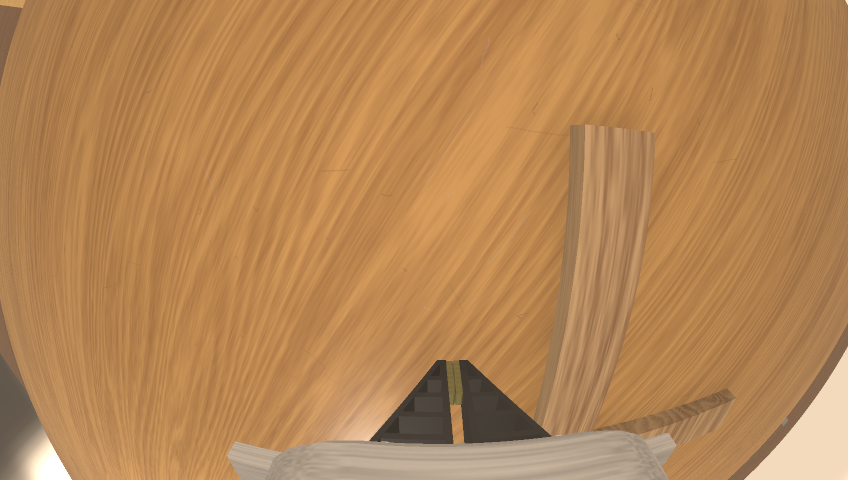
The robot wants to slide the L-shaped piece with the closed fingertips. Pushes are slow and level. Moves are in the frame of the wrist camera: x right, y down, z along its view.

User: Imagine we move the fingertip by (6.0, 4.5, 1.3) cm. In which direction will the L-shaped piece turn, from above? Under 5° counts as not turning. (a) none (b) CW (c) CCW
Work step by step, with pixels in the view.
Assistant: The push goes from (451, 366) to (575, 433).
In the view, it goes mostly right.
The center of mass is at (624, 395).
The push's line passes below the center of mass.
Pushing right, below the center of mass, turns it counterclockwise.
Answer: c

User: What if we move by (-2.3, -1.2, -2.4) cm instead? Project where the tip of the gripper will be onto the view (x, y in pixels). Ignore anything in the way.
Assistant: (378, 358)

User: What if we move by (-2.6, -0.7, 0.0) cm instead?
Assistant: (379, 348)
